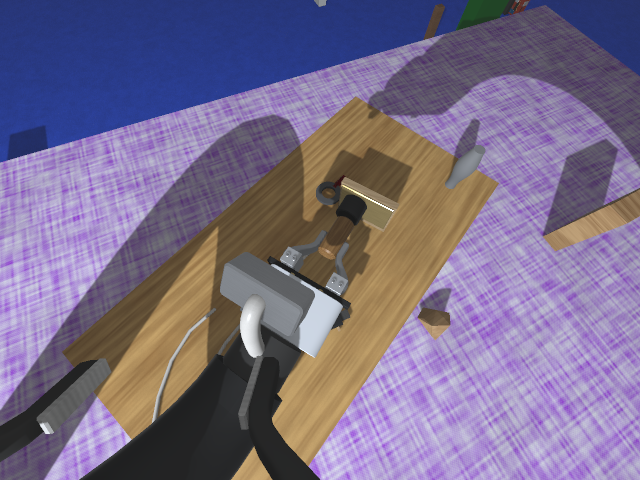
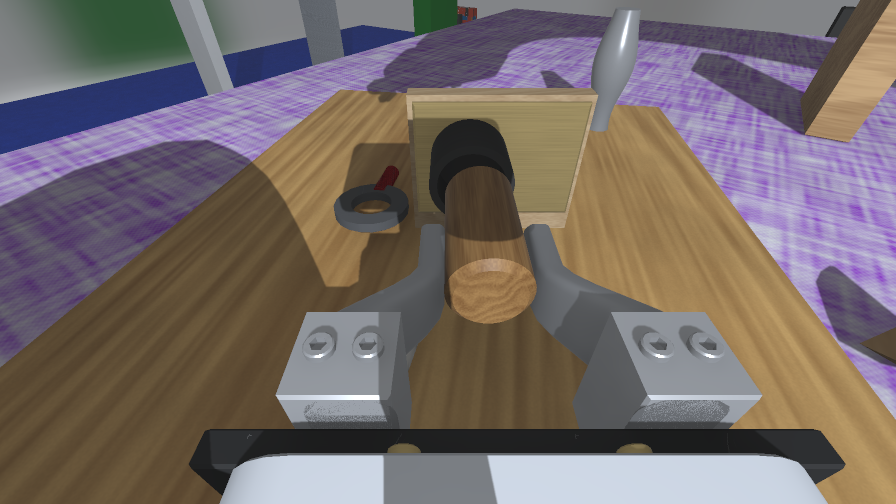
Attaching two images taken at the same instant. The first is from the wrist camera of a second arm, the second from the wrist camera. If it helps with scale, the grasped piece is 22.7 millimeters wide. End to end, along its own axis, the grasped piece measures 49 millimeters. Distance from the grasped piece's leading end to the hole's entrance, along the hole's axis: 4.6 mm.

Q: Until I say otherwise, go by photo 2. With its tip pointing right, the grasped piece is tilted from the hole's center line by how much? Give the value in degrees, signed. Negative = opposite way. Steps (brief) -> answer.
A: Tip at (478, 193)
30 mm back along its center line: (484, 249)
If it were straight, that would be at (484, 249)
The difference has a component of 0.0 px left
At about 3.58 px/mm, that's 0.0 / 3.58 = 0.0 mm
Its back end leans asin(0.0 / 30) = 0° that way
Final answer: 0
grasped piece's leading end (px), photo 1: (346, 221)
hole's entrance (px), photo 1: (346, 217)
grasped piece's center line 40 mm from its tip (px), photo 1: (329, 248)
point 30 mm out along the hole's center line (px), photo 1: (334, 237)
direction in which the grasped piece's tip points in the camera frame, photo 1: [0.50, -0.80, 0.34]
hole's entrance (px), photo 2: (471, 186)
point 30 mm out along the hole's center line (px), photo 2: (476, 239)
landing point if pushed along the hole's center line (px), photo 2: (477, 186)
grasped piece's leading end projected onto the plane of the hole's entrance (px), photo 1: (348, 218)
